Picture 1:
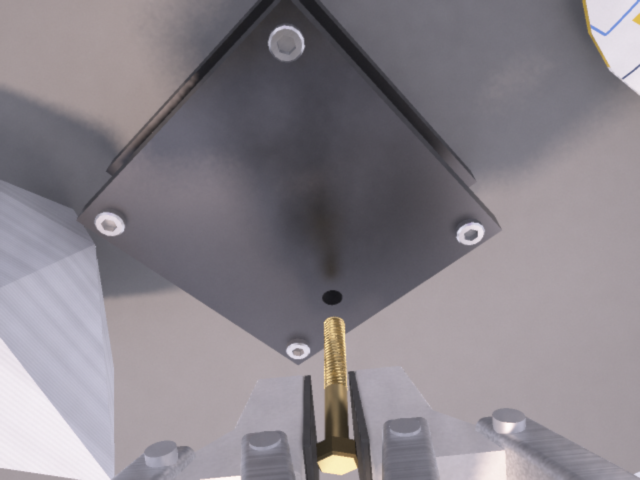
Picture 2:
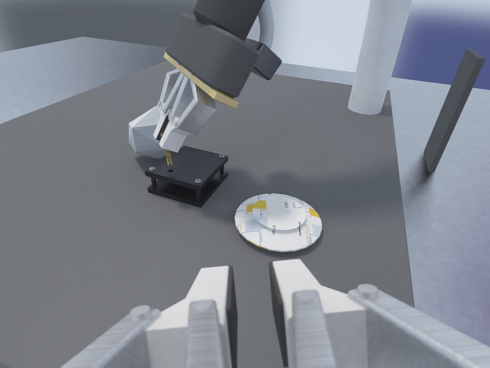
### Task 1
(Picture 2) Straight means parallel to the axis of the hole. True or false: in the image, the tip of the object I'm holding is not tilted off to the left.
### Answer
True
